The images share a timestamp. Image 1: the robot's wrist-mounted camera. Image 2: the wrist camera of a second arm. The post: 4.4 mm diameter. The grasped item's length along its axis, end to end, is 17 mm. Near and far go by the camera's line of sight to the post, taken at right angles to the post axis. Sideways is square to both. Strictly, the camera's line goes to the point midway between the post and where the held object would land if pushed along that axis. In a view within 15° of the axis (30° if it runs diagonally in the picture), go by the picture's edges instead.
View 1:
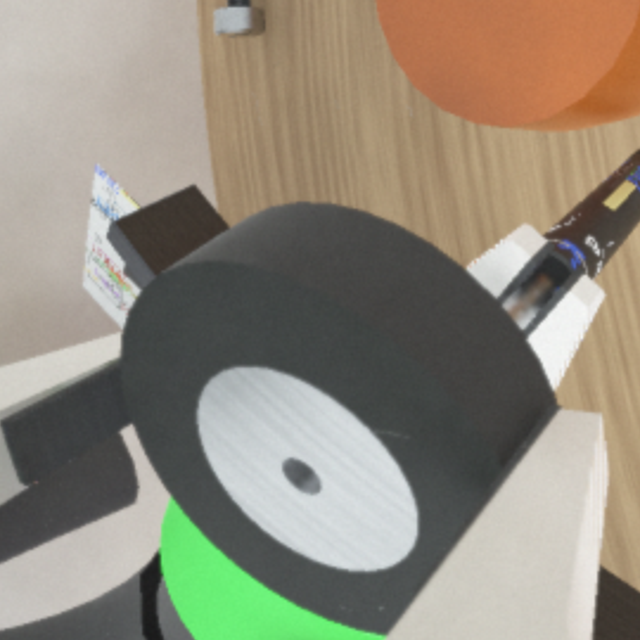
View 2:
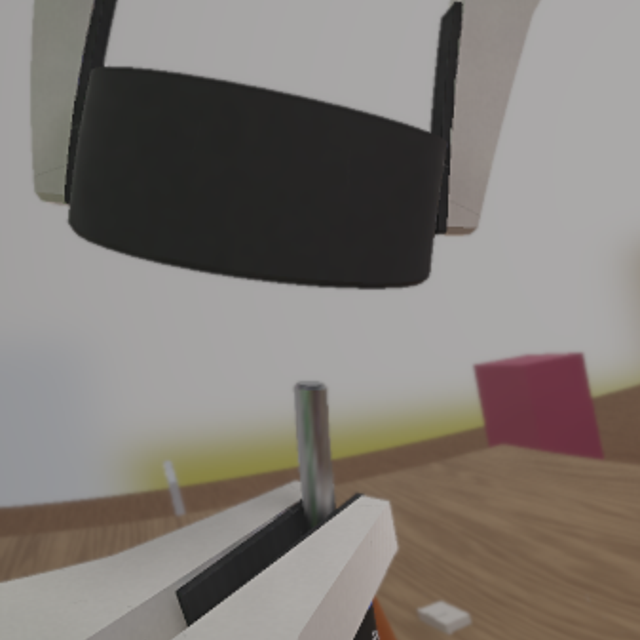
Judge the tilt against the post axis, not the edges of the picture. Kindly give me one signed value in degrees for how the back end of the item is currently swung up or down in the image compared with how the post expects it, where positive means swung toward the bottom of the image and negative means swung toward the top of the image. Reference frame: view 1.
+6°
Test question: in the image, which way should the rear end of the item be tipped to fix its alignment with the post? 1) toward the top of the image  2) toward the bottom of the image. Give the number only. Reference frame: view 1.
1
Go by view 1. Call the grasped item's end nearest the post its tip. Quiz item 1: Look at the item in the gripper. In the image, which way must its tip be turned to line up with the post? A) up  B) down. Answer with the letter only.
B
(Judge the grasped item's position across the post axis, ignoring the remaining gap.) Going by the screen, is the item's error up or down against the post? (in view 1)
The error is up on the screen.
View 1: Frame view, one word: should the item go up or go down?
down
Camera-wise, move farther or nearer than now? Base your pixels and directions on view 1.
Nearer
